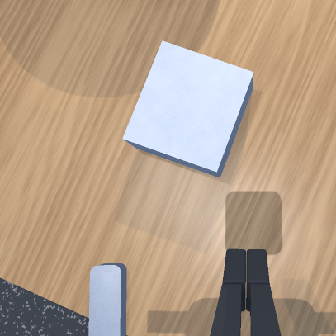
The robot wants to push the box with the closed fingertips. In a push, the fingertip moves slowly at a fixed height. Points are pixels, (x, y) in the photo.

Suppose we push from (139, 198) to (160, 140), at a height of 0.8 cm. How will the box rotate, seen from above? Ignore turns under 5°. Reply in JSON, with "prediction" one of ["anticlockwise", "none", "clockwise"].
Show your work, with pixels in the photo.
In the photo, it goes mostly up.
The center of mass is at (192, 112).
The push's line passes left of the center of mass.
Pushing up, left of the center of mass, turns it clockwise.
Answer: {"prediction": "clockwise"}
